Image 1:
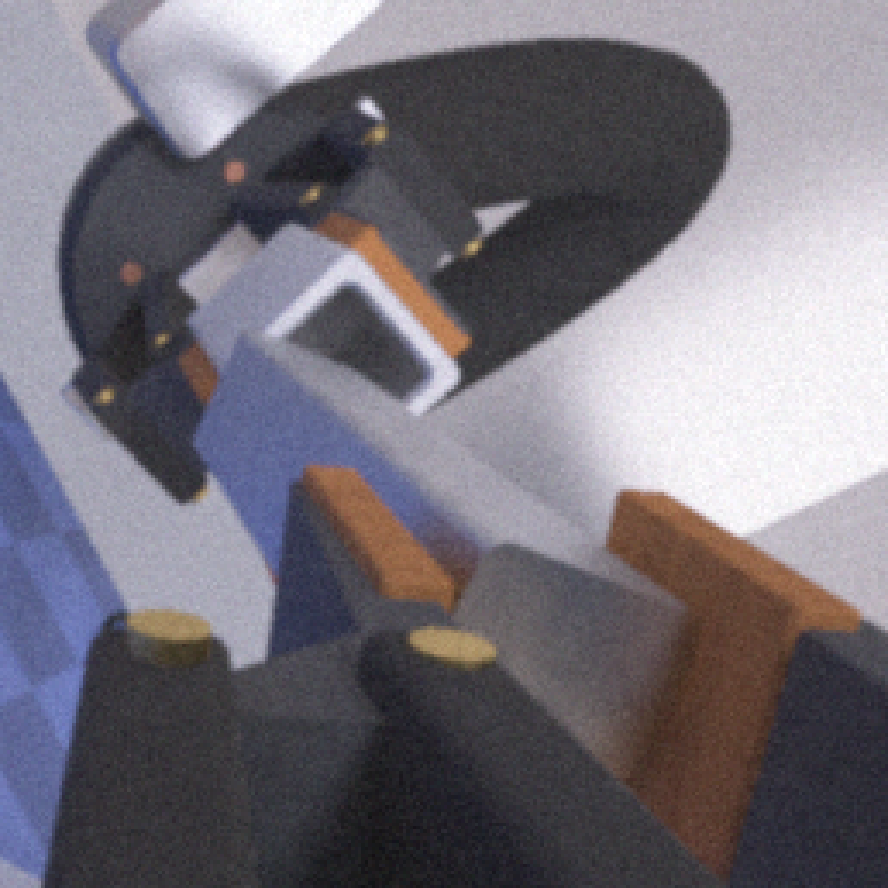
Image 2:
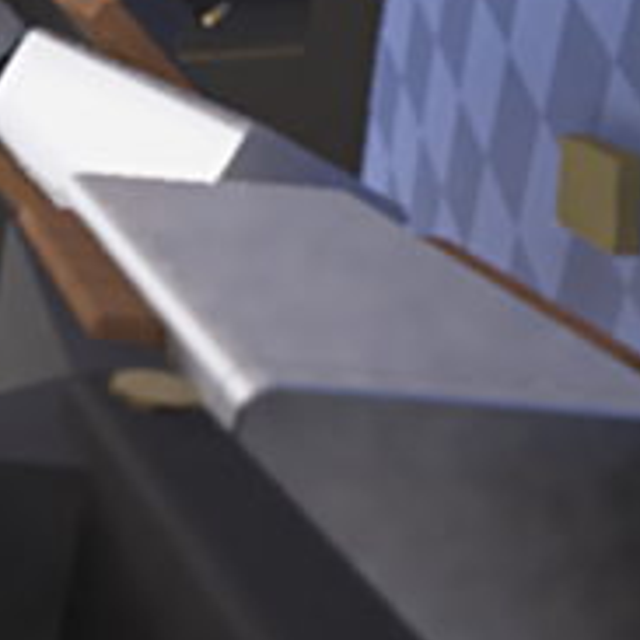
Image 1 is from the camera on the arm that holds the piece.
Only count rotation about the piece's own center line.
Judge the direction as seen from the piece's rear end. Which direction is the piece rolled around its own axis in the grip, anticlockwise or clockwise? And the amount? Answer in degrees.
Clockwise, 18 deg
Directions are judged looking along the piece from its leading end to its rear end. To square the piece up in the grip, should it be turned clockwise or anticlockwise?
Clockwise
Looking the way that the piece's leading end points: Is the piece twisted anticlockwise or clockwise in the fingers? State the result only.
Clockwise
